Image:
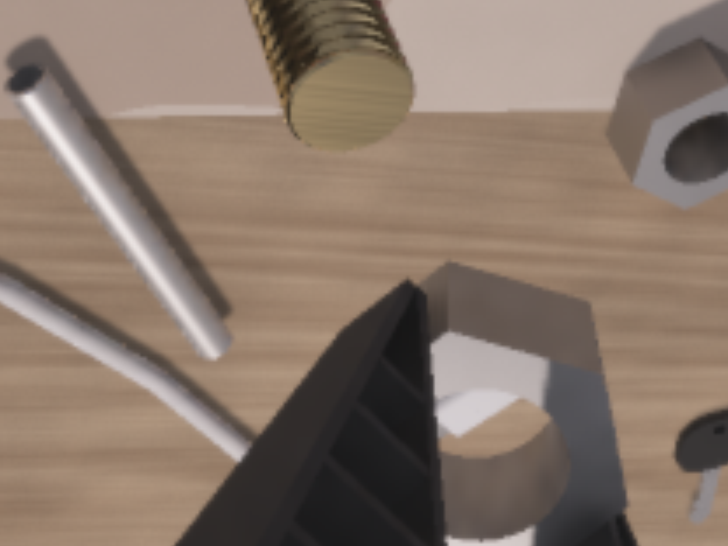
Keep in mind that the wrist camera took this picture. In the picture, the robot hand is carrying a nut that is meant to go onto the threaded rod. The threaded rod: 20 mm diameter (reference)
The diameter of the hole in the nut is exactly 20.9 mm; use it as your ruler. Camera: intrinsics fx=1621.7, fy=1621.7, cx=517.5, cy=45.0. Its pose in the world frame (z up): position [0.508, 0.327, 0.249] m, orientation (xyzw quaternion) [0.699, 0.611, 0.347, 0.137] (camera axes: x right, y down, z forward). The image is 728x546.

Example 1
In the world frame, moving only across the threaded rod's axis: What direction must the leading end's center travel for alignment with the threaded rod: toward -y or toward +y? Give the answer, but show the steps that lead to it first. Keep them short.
Move to the right ≈ -2.1 mm, along [-0.19, 0.98, 0.00]
Move away from the viewer ≈ -7.2 mm, along [0.98, 0.19, 0.00]
y: -2.1 × 0.98 + -7.2 × 0.19 = -3.4 mm
Answer: -y
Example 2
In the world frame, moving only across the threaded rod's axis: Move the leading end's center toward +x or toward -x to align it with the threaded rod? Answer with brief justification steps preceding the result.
Move to the right ≈ -2.1 mm, along [-0.19, 0.98, 0.00]
Move away from the viewer ≈ -7.2 mm, along [0.98, 0.19, 0.00]
x: -2.1 × -0.19 + -7.2 × 0.98 = -6.7 mm
Answer: -x
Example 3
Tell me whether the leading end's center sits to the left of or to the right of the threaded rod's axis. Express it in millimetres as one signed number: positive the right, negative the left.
2.1
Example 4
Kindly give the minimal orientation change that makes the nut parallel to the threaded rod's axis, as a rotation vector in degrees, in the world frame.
[-15, 20, 0]
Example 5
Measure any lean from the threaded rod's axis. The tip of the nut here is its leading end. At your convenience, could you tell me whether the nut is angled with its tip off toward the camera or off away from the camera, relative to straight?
Away
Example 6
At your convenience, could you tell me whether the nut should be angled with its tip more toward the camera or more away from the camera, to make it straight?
Toward
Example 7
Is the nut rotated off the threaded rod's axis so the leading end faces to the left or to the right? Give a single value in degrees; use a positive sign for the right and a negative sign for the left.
11
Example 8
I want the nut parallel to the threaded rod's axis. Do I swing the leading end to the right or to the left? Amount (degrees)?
11° left
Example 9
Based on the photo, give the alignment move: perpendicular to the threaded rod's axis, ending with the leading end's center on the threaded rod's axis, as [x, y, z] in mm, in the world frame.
[-6.6, -3.5, 0.0]
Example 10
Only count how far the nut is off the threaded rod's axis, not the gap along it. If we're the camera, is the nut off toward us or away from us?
away from us
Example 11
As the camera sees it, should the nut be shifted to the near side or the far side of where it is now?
the near side
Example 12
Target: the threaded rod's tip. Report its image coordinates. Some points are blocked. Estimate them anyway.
(351, 104)
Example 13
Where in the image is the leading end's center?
(477, 386)
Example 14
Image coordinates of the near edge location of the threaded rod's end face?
(334, 61)
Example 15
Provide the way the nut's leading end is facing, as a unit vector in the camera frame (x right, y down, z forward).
[-0.04, -0.35, 0.93]
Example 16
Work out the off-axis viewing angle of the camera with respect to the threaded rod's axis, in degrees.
43
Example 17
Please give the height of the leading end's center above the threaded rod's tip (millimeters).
49.1
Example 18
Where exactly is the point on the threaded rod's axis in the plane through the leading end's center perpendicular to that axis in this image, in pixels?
(448, 360)
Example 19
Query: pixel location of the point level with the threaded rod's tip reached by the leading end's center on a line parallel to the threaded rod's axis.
(378, 132)
